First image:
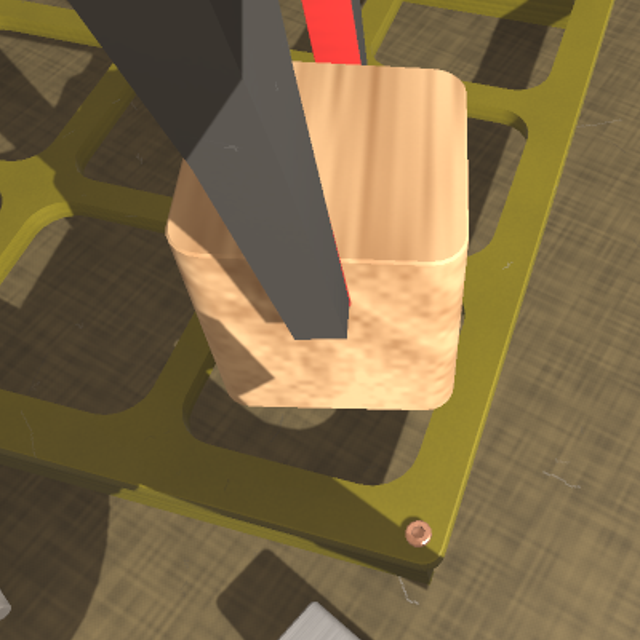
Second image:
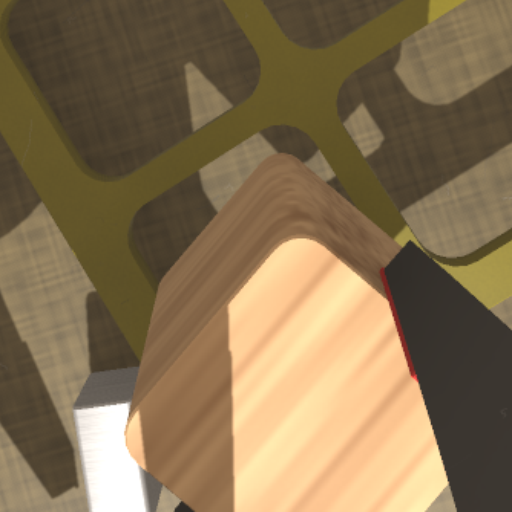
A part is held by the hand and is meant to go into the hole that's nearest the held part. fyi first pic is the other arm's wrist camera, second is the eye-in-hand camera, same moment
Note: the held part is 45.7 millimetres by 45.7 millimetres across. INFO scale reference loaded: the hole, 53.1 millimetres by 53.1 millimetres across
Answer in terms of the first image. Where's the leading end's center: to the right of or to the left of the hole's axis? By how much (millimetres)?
right, 6.5 mm
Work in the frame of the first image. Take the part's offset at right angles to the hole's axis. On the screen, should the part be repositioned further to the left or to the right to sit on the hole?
It should be repositioned further to the left.
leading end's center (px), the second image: (289, 283)
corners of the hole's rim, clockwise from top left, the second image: (112, 224), (293, 109), (415, 299), (229, 413)
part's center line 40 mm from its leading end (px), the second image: (309, 400)
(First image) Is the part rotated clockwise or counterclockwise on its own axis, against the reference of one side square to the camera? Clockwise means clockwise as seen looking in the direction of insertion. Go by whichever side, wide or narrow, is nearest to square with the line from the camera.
clockwise
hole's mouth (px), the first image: (328, 358)
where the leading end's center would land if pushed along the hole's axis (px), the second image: (289, 264)
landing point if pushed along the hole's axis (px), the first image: (353, 342)
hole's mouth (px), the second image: (261, 261)
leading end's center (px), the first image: (346, 316)
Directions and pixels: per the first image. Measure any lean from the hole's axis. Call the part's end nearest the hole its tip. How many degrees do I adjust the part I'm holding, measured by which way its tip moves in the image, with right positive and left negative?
5°
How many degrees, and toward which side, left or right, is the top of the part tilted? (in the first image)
5 degrees, right
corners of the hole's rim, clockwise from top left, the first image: (265, 244), (474, 290), (403, 496), (166, 432)
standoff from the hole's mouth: 10.5 mm
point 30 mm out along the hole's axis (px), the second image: (254, 324)
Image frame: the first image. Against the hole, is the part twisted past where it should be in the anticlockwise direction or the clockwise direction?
anticlockwise
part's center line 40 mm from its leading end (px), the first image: (331, 177)
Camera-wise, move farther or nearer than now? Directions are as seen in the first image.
Nearer
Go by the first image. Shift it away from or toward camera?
Toward
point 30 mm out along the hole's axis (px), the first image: (300, 276)
